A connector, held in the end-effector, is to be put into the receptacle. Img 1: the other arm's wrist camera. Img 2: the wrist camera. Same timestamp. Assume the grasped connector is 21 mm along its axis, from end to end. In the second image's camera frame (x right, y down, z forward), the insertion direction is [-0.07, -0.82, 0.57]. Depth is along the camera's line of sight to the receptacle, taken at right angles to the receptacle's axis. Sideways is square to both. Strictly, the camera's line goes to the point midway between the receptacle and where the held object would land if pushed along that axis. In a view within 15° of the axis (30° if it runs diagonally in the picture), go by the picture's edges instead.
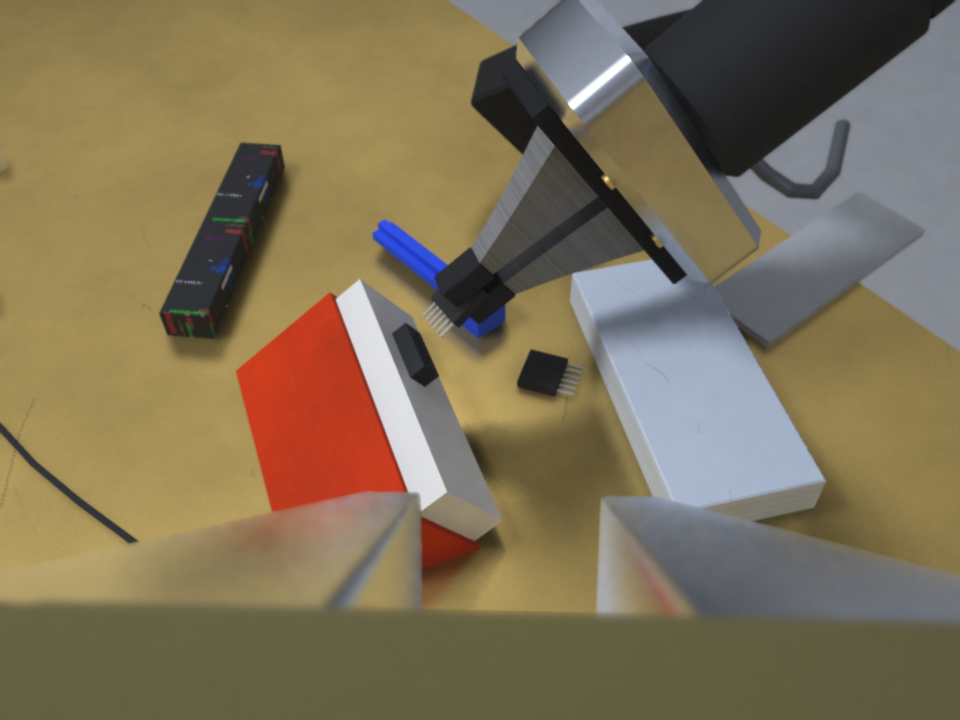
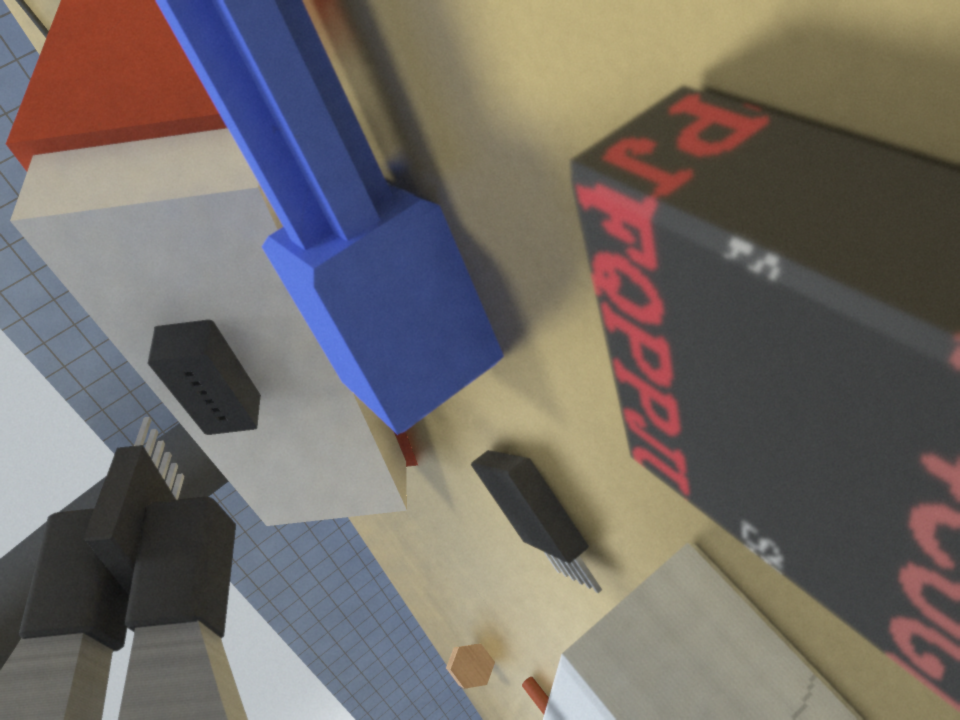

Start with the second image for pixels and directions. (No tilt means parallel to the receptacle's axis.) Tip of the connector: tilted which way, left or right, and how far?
6° to the right

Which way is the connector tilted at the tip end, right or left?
Right

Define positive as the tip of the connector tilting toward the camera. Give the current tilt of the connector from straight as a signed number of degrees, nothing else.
-10
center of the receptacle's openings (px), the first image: (422, 349)
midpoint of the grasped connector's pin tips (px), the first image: (432, 326)
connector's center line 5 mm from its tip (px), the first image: (442, 315)
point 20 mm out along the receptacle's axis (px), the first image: (467, 313)
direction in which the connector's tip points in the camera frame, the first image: [-0.68, 0.73, 0.12]
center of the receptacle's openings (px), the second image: (206, 397)
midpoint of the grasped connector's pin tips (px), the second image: (164, 448)
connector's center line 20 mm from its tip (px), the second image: (126, 570)
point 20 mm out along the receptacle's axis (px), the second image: (188, 522)
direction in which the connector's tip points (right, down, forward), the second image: [-0.03, -0.69, 0.72]
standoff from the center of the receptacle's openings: 8.4 mm
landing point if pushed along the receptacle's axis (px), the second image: (173, 398)
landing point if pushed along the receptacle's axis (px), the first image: (413, 341)
